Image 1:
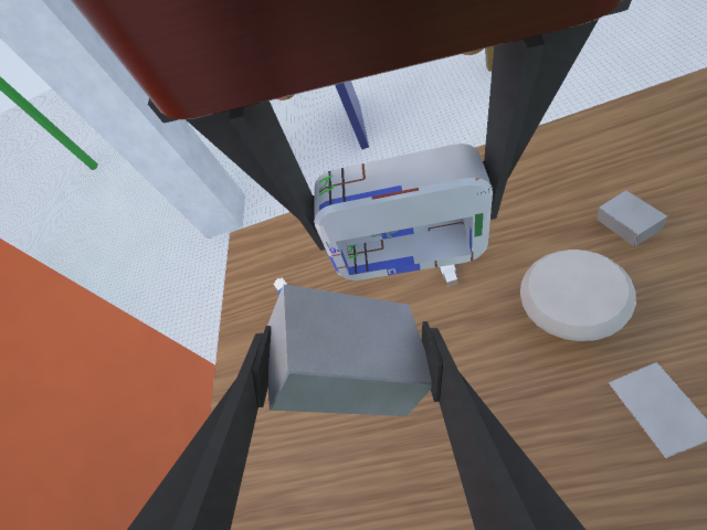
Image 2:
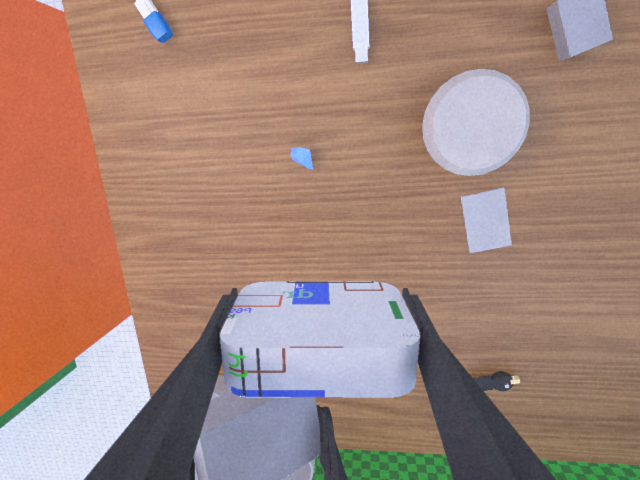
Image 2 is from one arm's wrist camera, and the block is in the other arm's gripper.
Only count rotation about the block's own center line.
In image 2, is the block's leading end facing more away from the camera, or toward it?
toward
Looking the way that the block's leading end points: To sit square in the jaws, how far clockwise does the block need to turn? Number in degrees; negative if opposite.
-22
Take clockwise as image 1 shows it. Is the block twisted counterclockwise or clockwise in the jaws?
clockwise
